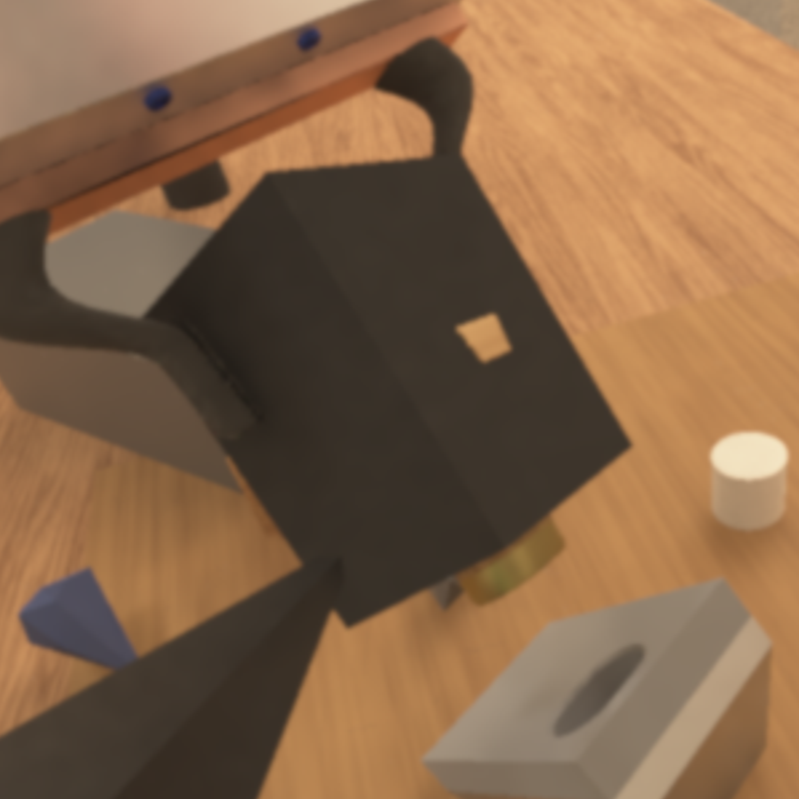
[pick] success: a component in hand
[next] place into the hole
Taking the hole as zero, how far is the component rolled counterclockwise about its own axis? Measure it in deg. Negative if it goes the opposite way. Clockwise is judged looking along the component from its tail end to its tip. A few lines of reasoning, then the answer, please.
Across its tip, its midline runs from (495, 587) to (551, 561)
Matched to the hole, that would run from (503, 581) to (542, 568)
So it's rolled about 19° counterclockwise
So: +19
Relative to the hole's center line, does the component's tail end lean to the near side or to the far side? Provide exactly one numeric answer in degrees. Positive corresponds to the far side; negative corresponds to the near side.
+3
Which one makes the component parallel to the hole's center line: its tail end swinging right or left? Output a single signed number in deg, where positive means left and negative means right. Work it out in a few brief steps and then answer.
Tip at (522, 574)
50 mm back along its center line: (398, 379)
If it were straight, that would be at (375, 394)
The difference has a component of 27.9 px right
At about 4.71 px/mm, that's 27.9 / 4.71 = 5.9 mm
Its tail end leans asin(5.9 / 50) = 7° that way, so its tip points left
So: +7
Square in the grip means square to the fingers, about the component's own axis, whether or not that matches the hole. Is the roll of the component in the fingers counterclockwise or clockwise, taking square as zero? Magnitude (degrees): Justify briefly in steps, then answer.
Across its tip, its midline runs from (495, 587) to (551, 561)
Square in the fingers, that would run from (503, 581) to (542, 568)
So it's rolled about 19° counterclockwise
So: 19 deg counterclockwise
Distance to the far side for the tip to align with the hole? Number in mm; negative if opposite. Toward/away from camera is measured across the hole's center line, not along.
-5.4
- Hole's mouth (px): (596, 689)
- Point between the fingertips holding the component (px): (382, 338)
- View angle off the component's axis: 82 deg
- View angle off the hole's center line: 70 deg
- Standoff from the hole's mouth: 30.1 mm
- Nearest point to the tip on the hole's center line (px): (513, 588)
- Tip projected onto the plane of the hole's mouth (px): (602, 673)
